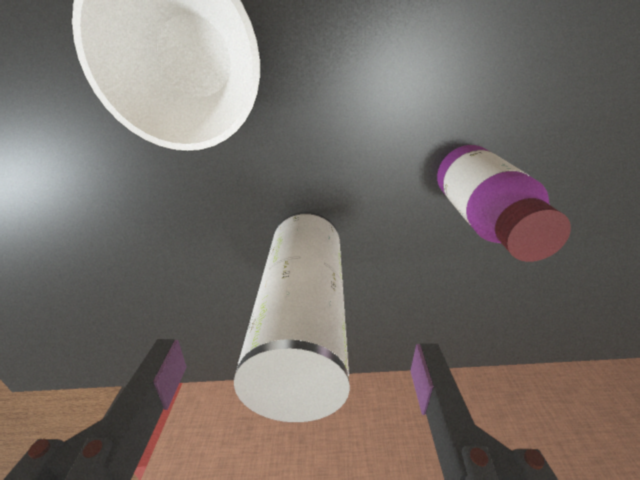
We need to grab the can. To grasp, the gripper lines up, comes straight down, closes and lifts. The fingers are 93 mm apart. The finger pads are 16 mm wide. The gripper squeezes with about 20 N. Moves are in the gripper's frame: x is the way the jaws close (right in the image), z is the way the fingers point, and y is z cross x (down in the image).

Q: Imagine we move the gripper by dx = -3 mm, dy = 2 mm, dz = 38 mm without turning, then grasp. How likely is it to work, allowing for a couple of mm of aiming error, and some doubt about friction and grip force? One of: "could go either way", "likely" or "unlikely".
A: unlikely
